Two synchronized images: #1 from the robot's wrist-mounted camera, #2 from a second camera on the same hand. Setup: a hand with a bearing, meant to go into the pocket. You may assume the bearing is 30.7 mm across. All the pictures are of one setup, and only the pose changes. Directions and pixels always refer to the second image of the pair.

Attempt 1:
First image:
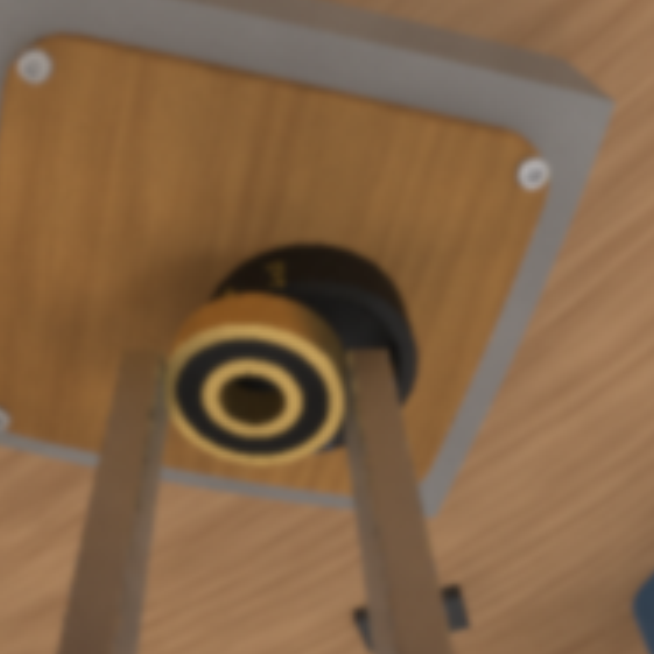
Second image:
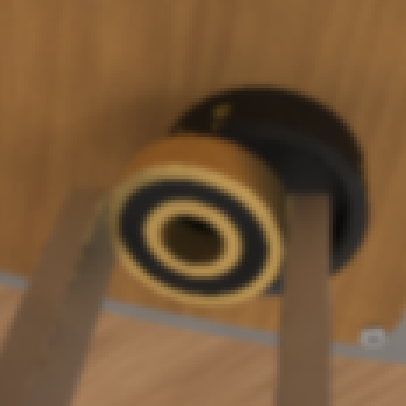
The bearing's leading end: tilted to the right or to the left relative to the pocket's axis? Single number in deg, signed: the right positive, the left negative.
+7
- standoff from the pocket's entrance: 1.9 mm

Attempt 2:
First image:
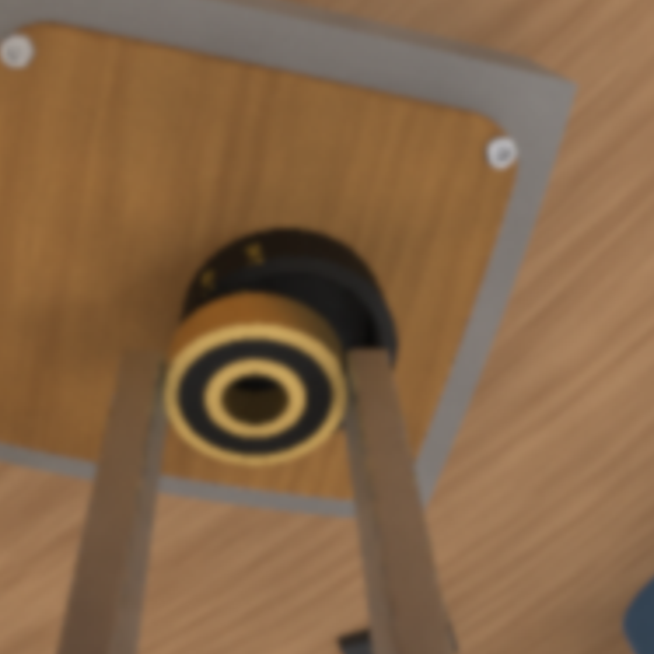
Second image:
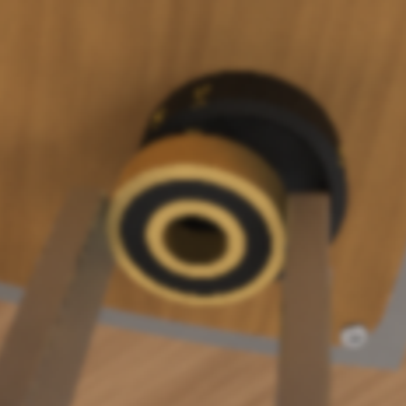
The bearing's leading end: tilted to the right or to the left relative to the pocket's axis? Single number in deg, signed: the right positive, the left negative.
+2
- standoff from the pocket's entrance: 3.2 mm
